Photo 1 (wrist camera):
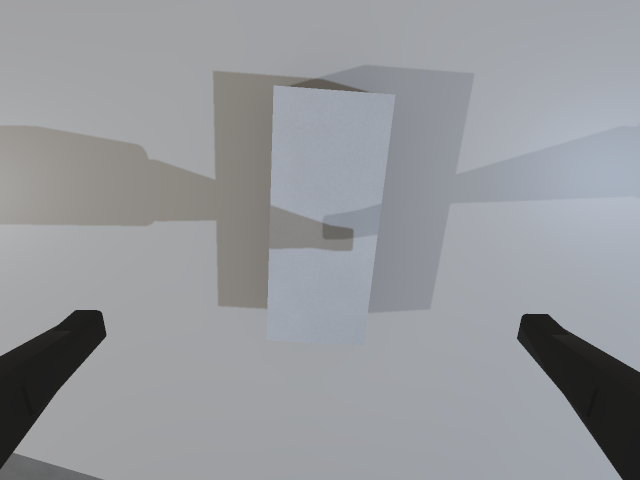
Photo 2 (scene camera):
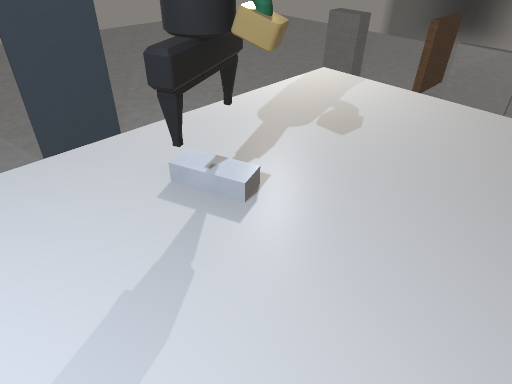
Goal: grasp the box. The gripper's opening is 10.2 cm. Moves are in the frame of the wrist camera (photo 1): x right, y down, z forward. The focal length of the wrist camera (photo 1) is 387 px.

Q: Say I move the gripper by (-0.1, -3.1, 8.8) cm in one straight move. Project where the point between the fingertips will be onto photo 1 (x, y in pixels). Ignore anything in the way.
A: (314, 217)

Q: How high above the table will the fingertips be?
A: -2.3 cm

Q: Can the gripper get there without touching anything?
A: No
